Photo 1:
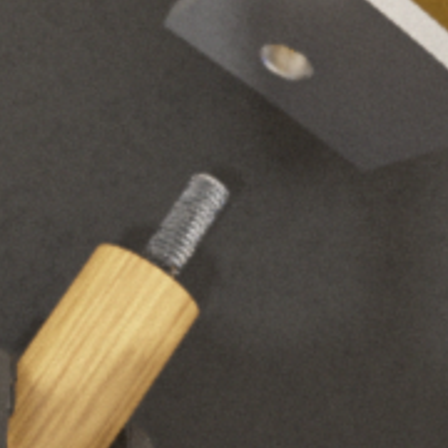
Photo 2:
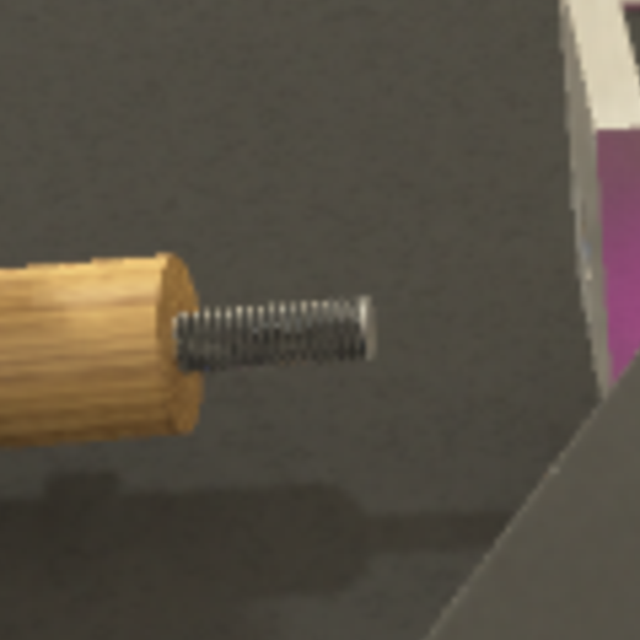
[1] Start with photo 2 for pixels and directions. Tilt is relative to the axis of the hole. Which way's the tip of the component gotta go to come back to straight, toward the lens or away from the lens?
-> Away

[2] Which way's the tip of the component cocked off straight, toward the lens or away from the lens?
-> Toward

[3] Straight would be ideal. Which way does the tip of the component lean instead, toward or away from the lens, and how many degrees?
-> Toward the lens, 7°

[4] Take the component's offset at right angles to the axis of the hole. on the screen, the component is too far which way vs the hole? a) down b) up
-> a

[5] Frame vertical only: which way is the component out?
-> Toward the bottom

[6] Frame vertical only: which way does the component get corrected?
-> Toward the top

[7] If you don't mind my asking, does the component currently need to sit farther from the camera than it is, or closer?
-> closer

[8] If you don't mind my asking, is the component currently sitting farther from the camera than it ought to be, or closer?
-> farther
